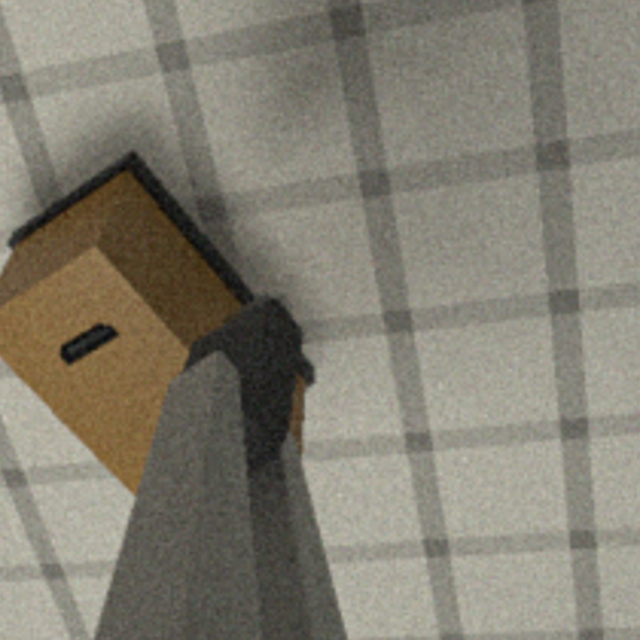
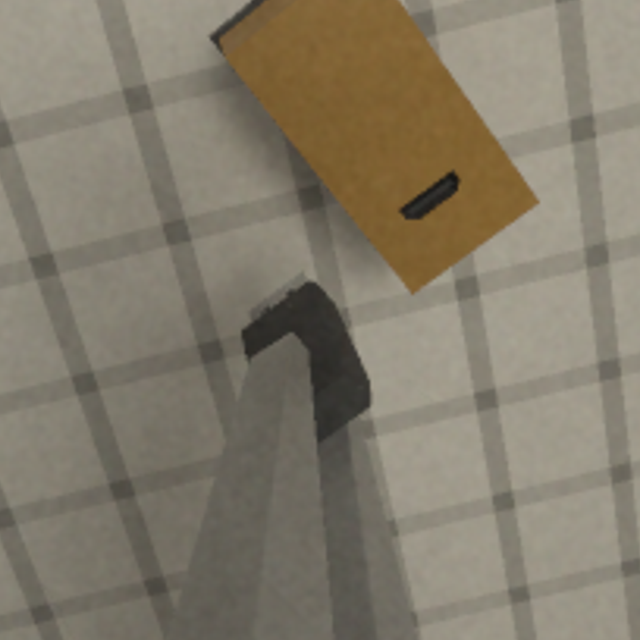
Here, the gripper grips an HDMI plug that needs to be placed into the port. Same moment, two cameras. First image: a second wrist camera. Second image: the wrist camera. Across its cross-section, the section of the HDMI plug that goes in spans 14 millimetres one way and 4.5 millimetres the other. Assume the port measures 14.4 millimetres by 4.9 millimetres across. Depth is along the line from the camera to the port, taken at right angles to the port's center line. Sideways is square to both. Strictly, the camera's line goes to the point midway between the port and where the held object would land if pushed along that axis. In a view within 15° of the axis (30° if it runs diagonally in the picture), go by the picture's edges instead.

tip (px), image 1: (253, 313)
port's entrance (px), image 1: (86, 342)
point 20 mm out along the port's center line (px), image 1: (63, 405)
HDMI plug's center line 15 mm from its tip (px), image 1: (242, 357)
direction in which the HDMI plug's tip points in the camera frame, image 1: [0.21, -0.42, 0.88]
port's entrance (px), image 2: (431, 198)
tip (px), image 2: (281, 298)
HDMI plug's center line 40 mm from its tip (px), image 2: (318, 408)
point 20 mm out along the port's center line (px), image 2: (459, 227)
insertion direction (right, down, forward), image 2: [-0.06, -0.33, 0.94]
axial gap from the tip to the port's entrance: 11.4 mm
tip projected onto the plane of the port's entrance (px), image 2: (275, 278)
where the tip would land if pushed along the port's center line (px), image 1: (258, 280)

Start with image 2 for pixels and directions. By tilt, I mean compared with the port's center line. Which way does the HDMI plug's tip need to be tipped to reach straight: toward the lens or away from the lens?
Away from the lens, by 5°.

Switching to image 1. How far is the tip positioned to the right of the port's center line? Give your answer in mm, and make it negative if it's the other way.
+29.0

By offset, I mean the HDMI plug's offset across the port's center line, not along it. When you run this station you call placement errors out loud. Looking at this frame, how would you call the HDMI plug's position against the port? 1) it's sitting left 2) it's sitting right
2

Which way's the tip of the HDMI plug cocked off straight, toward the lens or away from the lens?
Away
